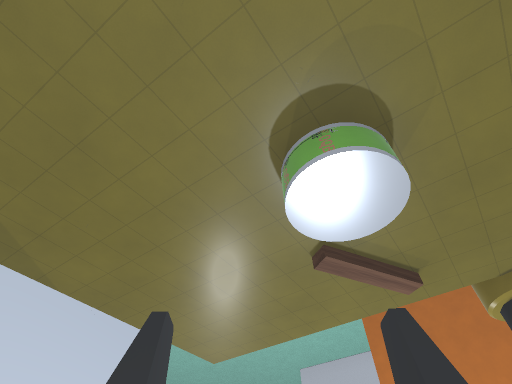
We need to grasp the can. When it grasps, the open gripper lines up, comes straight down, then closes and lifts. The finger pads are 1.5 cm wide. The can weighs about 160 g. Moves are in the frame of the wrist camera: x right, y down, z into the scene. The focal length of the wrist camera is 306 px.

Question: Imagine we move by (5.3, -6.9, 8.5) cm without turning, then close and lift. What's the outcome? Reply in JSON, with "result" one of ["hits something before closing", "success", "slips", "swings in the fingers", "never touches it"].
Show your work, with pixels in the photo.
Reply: Open fingertips: (280, 169) and (408, 168)
Their height above the table: 1.8 cm
Way in: clear.
The fingers overlap it by 1.7 cm from their tips.
Width at the pads: 8.3 cm
Once gripped, the pads press on it about 10° from head-on.
Weight: about 160 g
Center of mass: (340, 185), 1.6 cm horizontally from the middle of where it's gripped
The pads can hold that.
Answer: {"result": "success"}
